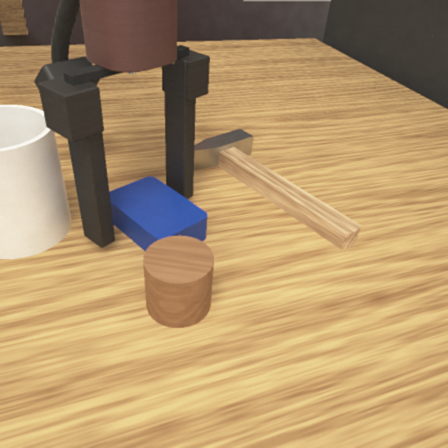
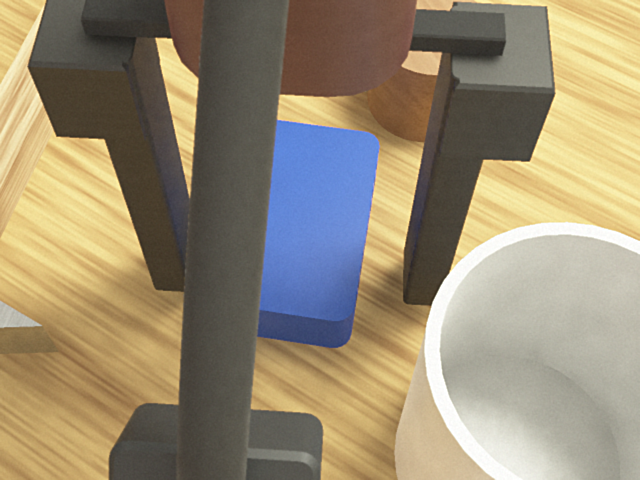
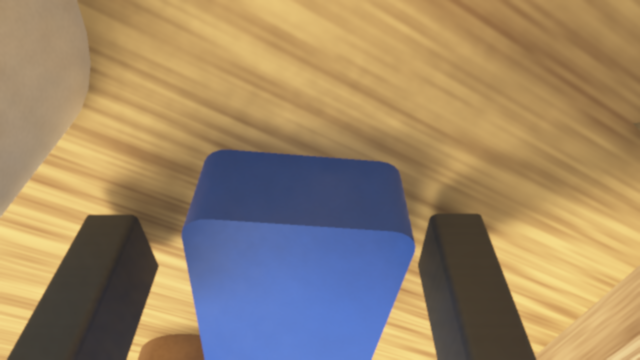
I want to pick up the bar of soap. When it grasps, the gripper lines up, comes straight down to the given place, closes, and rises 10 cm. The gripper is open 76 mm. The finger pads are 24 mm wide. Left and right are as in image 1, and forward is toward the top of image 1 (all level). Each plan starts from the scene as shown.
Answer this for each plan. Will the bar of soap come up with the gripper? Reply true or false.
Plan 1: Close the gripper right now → true
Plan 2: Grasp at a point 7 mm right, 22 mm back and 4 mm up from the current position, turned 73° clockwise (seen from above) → false
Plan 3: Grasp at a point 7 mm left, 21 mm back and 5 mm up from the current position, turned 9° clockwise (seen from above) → false
